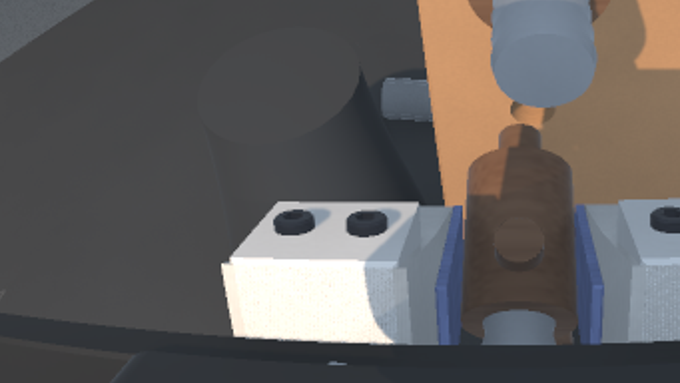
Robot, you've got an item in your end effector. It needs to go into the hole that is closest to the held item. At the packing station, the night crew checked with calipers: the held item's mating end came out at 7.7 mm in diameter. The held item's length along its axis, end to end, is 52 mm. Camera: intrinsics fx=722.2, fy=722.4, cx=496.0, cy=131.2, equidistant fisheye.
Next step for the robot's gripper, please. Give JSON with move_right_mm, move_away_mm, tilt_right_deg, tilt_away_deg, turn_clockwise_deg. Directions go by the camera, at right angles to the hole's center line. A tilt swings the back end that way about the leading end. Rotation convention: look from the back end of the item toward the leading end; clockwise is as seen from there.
{"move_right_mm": 2.5, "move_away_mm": 3.7, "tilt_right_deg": 1, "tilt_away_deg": -7, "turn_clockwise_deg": 0}

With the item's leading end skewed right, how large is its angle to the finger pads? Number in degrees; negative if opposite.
0.7

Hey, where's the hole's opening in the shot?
(532, 109)

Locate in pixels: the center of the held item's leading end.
(519, 136)

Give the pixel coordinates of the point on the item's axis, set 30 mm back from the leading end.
(519, 289)

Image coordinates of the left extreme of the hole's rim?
(510, 109)

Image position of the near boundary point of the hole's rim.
(532, 93)

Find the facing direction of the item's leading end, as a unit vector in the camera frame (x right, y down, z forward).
[0.02, -0.81, 0.59]

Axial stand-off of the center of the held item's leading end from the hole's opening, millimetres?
10.3 mm

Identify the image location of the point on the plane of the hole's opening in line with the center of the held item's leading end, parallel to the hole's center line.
(519, 96)

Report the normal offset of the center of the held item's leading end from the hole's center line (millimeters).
4.4 mm
